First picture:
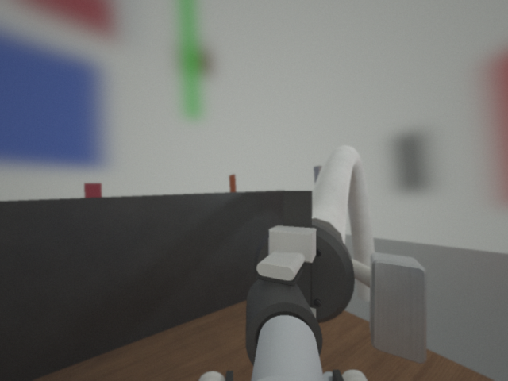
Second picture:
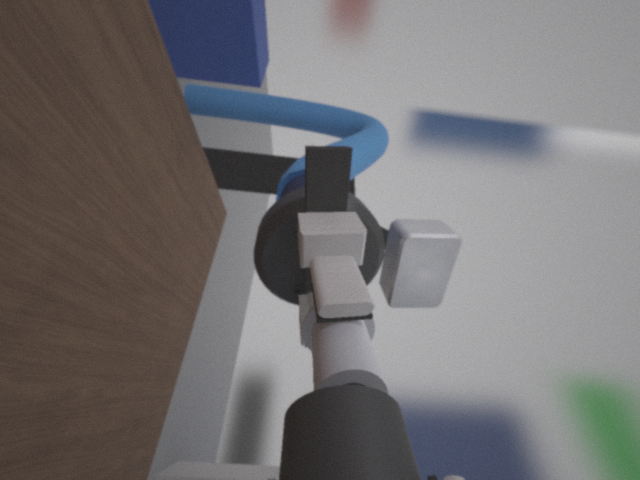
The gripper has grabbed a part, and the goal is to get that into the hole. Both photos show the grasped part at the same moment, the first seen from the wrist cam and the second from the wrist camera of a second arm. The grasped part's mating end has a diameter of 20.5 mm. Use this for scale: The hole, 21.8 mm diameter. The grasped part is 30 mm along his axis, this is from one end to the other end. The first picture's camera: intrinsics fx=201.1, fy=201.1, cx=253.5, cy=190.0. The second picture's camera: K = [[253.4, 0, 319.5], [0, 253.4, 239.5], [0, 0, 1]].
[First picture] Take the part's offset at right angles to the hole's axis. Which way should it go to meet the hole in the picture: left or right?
Left
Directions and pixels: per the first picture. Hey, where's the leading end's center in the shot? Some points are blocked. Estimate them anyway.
x=287, y=343
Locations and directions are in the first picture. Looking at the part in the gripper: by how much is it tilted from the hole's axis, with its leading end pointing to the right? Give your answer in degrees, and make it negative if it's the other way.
10
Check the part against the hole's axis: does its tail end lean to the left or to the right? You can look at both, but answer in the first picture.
Left
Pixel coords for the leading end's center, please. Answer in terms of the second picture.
x=351, y=398
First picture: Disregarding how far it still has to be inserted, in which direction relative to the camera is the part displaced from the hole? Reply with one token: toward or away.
toward
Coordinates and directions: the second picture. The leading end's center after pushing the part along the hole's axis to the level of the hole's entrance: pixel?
x=354, y=419
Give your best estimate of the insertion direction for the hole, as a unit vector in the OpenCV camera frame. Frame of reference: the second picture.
[0.03, 0.48, -0.88]
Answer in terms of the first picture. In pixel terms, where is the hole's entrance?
x=284, y=341
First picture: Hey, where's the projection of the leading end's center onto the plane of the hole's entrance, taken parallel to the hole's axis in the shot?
x=284, y=333
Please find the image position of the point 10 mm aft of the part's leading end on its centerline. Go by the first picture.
x=287, y=368
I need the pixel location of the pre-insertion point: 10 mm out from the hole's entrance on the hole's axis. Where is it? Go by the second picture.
x=339, y=381
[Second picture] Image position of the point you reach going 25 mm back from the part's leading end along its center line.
x=339, y=336
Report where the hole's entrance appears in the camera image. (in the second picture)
x=342, y=420
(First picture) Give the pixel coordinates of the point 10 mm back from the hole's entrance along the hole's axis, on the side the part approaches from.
x=289, y=363
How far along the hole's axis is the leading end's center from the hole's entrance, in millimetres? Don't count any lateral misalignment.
5.2 mm
